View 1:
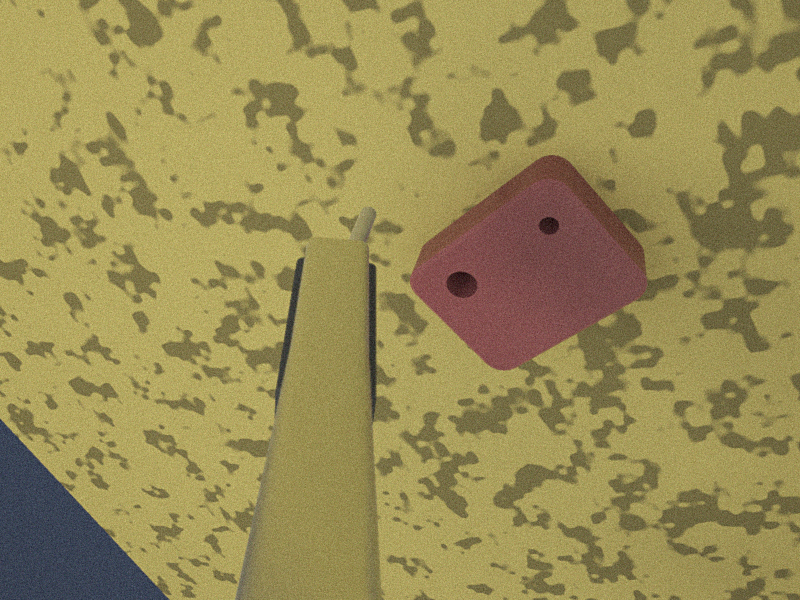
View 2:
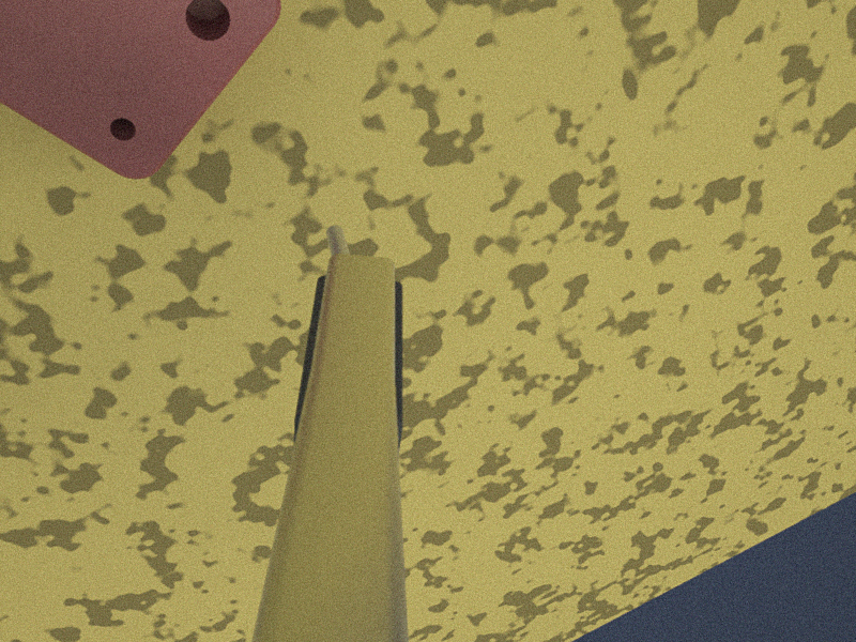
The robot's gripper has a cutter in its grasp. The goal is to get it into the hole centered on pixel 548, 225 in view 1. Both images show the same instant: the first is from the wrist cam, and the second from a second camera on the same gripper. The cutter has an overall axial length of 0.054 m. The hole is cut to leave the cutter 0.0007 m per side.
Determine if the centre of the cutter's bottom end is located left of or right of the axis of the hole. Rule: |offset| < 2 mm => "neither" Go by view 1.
Left
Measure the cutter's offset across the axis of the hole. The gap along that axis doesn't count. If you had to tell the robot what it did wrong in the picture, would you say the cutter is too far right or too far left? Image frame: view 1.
I'd say it's too far left.
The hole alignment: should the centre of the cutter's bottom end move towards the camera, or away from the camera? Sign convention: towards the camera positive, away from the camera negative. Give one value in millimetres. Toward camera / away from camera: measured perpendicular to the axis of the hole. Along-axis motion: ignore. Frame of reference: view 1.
-5
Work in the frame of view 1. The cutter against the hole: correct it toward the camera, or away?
away
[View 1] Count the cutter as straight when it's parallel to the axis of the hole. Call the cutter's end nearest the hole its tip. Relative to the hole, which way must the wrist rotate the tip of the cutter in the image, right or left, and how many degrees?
Right, 3 degrees
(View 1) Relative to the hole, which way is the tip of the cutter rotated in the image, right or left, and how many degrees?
Left, 3 degrees
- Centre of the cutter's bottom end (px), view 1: [368, 212]
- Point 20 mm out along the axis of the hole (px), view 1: [543, 271]
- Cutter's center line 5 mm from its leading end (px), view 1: [363, 225]
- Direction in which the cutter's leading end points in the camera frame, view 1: [0.17, -0.59, 0.79]
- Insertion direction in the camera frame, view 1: [0.22, -0.56, 0.80]
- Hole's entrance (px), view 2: [122, 129]
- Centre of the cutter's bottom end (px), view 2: [334, 232]
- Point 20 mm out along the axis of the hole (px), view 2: [119, 175]
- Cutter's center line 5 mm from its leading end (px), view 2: [337, 245]
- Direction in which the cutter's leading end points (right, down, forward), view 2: [-0.22, -0.58, 0.79]
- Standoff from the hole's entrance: 27 mm
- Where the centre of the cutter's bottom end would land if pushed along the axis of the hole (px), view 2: [312, 169]
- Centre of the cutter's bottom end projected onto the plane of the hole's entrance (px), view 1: [398, 158]
